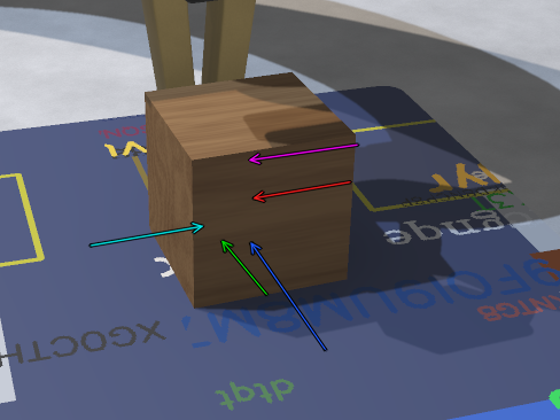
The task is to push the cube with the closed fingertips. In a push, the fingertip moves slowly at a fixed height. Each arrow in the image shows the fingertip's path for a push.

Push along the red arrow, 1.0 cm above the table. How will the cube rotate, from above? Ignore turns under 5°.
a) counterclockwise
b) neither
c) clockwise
a
